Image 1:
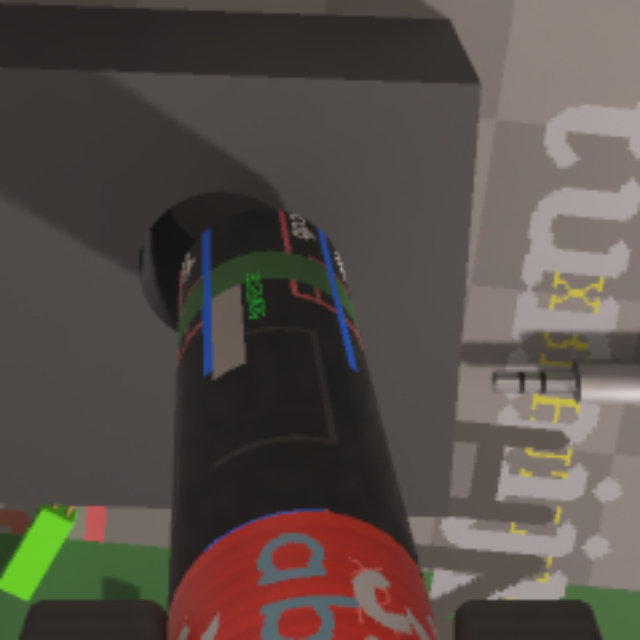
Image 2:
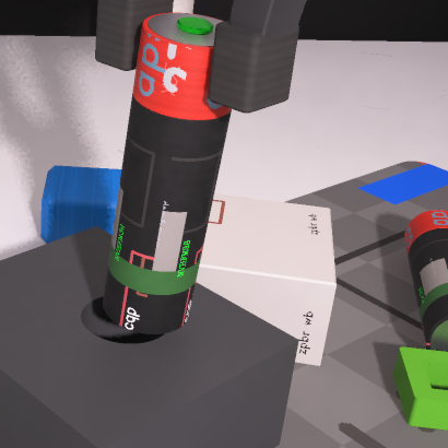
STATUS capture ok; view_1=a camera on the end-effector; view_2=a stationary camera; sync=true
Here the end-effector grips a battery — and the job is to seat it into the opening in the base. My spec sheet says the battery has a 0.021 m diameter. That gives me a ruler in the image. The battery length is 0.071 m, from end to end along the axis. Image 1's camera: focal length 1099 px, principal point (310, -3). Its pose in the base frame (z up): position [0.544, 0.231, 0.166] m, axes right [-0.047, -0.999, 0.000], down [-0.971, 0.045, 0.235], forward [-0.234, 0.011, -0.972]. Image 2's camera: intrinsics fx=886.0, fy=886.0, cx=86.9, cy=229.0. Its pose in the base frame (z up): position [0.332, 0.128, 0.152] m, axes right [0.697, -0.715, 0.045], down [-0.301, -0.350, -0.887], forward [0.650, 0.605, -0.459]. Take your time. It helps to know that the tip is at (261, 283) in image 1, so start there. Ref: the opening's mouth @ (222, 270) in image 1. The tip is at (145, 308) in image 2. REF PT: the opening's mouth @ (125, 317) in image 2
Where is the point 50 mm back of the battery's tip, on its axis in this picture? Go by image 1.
(294, 577)
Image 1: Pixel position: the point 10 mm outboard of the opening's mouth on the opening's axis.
(216, 308)
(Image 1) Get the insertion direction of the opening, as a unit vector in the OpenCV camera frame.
[0.00, -0.23, 0.97]
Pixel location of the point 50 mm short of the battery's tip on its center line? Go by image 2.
(178, 119)
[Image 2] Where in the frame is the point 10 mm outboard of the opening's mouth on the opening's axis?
(128, 283)
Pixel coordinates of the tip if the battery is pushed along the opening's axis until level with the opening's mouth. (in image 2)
(144, 326)
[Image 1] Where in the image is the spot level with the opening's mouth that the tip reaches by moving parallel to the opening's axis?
(263, 264)
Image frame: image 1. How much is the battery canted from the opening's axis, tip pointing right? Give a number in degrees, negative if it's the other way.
-6
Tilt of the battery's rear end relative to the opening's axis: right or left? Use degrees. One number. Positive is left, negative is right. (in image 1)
-6
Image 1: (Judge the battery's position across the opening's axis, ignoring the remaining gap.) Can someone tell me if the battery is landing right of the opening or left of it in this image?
It's landing right of it.
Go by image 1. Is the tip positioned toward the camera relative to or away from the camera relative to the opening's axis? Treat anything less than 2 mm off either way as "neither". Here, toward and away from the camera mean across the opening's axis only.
neither
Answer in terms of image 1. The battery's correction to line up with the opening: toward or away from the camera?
Away
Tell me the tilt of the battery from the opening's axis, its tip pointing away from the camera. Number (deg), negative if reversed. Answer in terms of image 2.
4
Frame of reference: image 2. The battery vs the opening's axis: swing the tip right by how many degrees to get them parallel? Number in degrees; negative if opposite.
4
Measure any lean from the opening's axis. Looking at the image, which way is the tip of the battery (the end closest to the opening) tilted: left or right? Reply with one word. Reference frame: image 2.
left
